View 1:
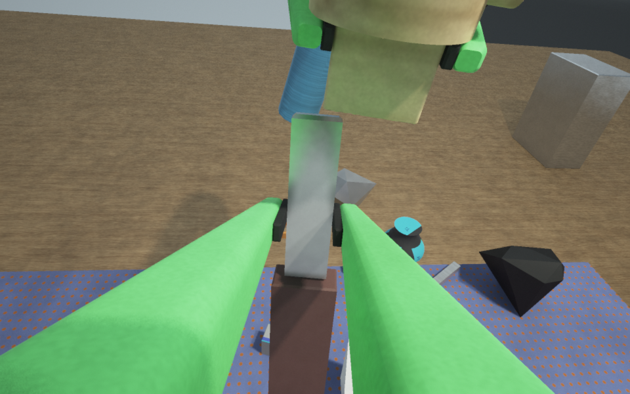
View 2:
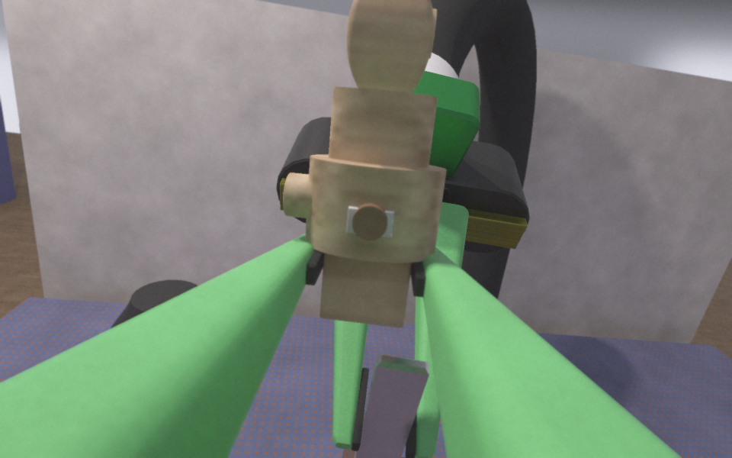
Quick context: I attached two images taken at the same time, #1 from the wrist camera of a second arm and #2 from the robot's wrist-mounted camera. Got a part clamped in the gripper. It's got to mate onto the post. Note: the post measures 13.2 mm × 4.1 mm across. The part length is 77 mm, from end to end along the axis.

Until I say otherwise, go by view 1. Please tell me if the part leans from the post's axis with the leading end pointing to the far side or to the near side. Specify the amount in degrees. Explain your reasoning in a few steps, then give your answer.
If it were straight, the part would be seen about 80° from end-on
It's seen about 63° from end-on
Its tail end leans 80 - 63 = 17° to the near side, so its leading end points to the far side
Answer: 17 degrees to the far side
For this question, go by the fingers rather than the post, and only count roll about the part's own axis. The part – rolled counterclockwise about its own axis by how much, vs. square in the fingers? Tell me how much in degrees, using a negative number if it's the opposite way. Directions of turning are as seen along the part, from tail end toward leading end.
-1
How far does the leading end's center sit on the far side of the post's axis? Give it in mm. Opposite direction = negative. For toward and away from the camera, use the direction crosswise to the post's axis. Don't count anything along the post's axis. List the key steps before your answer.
View 1: leading end at (369, 104), post at (317, 114)
View 2: leading end at (363, 312), post at (403, 361)
Let g be the gap along the axis, d the offset away from view 1's camera, and s the offset to the right in view 1
s ≈ 12.4 mm
In view 1 it looks 3.3 mm out along the axis: 0.98 g + 0.21 d - 0.01 s = 3.3
In view 2 it looks 8.4 mm out along the axis: 0.65 g - 0.75 d - 0.12 s = 8.4
Solving: g = 5.3 mm, d = -8.6 mm
Answer: -8.6
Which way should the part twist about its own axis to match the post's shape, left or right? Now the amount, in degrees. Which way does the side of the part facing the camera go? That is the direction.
1 degree right
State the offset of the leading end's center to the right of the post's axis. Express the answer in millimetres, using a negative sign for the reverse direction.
+12.4
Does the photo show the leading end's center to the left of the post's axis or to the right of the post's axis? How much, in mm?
12.4 mm right
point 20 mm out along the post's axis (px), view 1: (324, 30)
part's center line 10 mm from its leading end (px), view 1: (380, 62)
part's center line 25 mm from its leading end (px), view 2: (372, 220)
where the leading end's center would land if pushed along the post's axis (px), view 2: (360, 327)
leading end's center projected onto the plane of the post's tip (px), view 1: (366, 127)
